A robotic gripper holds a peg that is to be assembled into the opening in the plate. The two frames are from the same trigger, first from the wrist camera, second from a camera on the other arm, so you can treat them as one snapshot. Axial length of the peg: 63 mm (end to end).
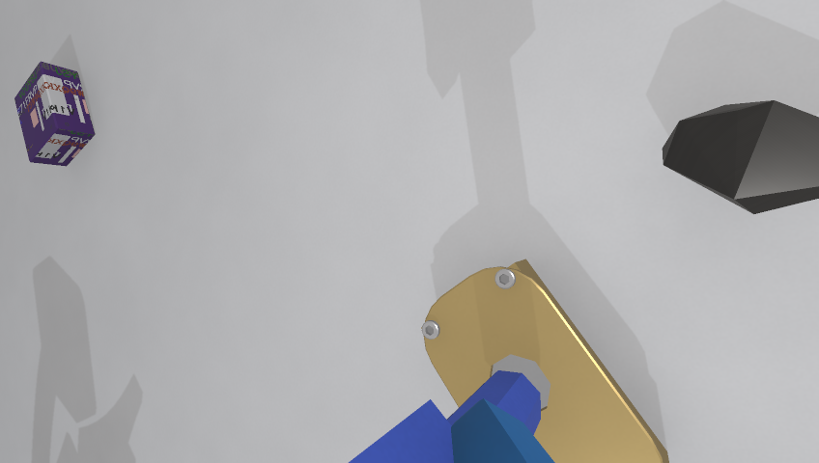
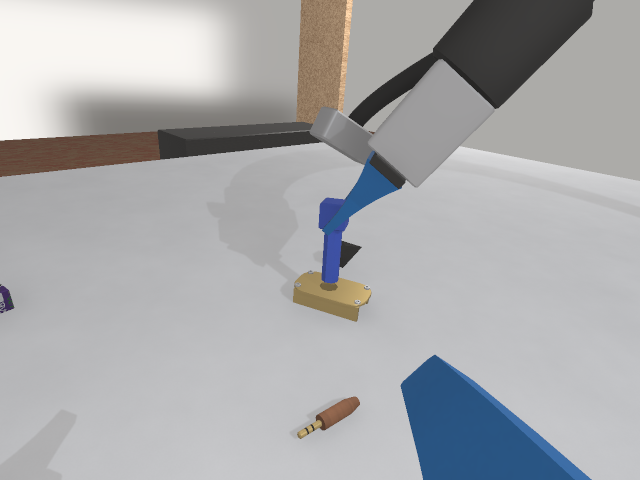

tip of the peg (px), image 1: (510, 401)
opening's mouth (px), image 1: (518, 386)
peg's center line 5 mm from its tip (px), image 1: (505, 408)
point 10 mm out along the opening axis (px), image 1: (507, 402)
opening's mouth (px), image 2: (328, 286)
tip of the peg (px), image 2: (329, 279)
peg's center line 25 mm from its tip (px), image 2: (332, 249)
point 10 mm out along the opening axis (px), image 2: (329, 275)
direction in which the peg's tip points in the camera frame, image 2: [-0.05, 0.94, 0.34]
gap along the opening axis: 7 mm
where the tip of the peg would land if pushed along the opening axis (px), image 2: (329, 286)
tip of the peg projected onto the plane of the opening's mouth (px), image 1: (517, 390)
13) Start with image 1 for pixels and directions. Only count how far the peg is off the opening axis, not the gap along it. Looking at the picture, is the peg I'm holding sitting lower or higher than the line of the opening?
lower
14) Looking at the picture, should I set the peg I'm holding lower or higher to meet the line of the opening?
higher
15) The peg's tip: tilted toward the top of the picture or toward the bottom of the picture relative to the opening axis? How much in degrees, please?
down, 4.2 deg
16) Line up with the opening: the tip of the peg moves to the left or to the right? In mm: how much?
0 mm
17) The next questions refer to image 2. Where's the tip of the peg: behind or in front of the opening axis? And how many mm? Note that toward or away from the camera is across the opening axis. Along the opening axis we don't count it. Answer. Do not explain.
in front, 1 mm
